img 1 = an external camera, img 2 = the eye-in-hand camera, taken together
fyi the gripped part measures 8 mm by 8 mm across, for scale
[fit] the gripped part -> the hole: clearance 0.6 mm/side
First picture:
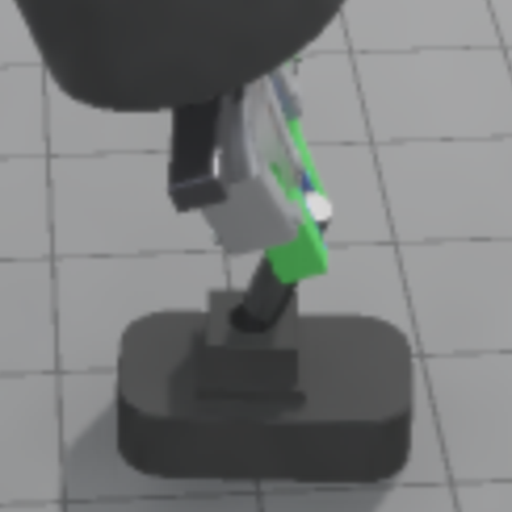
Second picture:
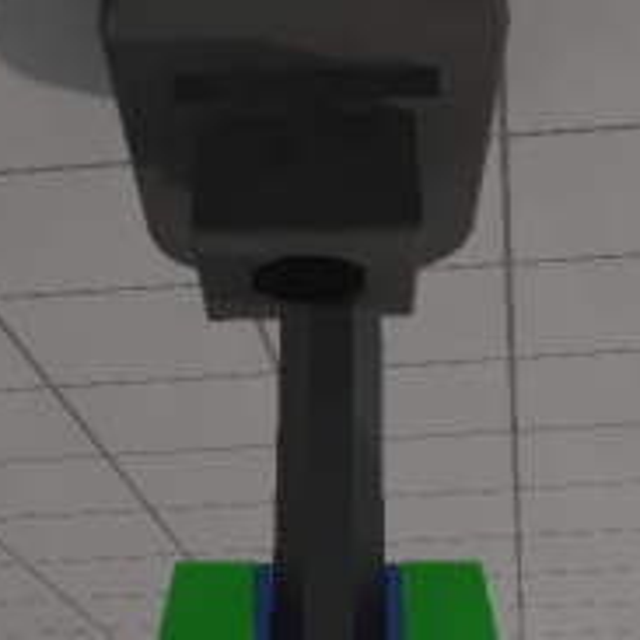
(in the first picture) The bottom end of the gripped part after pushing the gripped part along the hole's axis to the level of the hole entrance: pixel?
x=262, y=312

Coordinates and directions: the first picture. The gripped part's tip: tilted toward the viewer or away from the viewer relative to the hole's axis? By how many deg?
Away, 1.5°

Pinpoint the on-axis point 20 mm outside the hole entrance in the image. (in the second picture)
x=308, y=602

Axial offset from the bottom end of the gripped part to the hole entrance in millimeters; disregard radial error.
2 mm

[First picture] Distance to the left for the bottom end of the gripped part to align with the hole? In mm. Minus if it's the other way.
2

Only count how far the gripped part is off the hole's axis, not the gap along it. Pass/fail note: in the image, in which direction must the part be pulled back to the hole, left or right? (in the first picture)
Left

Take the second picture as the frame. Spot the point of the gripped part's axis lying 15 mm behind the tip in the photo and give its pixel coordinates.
x=329, y=546

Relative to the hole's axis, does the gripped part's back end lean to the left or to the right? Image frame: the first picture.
Right

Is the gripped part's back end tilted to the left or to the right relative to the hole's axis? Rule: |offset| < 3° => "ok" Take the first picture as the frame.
Right

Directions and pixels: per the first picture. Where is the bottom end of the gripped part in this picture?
x=262, y=306

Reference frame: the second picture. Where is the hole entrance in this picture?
x=308, y=279

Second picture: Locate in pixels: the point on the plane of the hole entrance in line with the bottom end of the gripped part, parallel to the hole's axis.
x=330, y=288

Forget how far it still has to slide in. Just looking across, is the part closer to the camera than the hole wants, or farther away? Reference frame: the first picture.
farther away

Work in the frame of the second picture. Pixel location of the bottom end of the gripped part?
x=331, y=308

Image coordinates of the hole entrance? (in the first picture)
x=252, y=317

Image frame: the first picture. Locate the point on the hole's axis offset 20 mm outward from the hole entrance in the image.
x=253, y=237

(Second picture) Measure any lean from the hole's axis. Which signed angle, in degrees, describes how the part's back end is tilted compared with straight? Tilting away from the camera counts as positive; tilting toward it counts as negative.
+19.2°

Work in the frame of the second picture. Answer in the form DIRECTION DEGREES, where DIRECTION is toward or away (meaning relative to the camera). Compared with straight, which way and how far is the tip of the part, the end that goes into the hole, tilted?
toward 19.2
